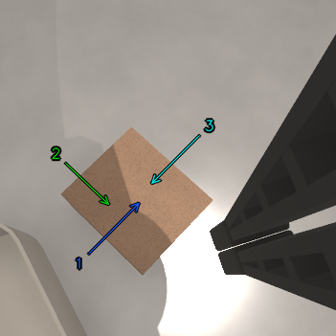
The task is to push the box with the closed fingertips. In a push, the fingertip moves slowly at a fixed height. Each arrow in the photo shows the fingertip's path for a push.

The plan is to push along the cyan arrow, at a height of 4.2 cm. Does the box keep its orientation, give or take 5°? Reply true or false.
true
